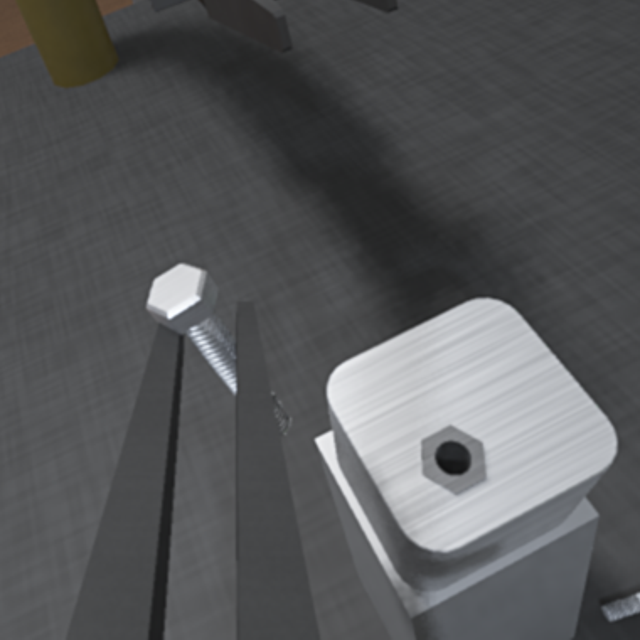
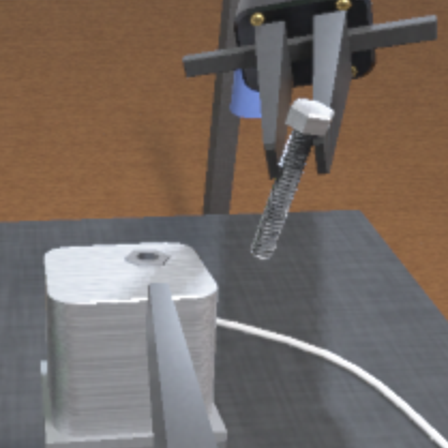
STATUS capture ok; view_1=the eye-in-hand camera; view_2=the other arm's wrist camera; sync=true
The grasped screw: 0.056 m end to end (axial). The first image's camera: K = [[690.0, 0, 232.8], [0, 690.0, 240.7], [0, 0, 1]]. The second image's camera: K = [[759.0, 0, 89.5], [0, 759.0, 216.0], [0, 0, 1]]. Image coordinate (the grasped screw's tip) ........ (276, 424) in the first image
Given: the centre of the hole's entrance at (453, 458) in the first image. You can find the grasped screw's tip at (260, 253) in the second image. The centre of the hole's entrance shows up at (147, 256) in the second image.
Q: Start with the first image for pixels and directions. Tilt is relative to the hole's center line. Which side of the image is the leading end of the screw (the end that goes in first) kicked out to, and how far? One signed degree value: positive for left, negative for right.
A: -15°
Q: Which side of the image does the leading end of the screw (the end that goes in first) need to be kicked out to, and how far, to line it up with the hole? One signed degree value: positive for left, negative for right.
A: 15°
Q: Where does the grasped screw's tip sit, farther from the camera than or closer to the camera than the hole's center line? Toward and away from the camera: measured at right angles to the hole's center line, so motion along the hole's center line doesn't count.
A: farther
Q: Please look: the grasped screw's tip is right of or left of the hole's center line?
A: left
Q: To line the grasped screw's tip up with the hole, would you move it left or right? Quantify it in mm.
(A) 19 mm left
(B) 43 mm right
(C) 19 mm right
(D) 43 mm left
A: B
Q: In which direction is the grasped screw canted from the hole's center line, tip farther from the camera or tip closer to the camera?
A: closer
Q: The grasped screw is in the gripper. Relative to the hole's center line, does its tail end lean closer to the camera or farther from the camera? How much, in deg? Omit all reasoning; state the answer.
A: farther, 9°
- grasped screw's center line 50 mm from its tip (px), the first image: (187, 304)
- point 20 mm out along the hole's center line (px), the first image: (460, 428)
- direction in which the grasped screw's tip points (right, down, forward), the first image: [0.41, 0.66, 0.63]
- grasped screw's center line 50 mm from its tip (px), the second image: (307, 124)
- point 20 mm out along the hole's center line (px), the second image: (148, 206)
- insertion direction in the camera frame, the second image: [0.01, 0.95, 0.31]
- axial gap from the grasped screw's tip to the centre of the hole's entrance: 9 mm
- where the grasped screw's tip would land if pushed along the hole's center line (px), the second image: (259, 276)
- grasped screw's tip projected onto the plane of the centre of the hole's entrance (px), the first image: (280, 437)
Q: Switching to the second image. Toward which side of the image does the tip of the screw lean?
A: Left
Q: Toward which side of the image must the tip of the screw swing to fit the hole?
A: Right
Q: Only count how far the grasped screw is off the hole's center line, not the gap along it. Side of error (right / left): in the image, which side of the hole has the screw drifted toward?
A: Right
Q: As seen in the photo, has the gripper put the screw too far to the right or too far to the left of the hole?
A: It has put it too far to the right.
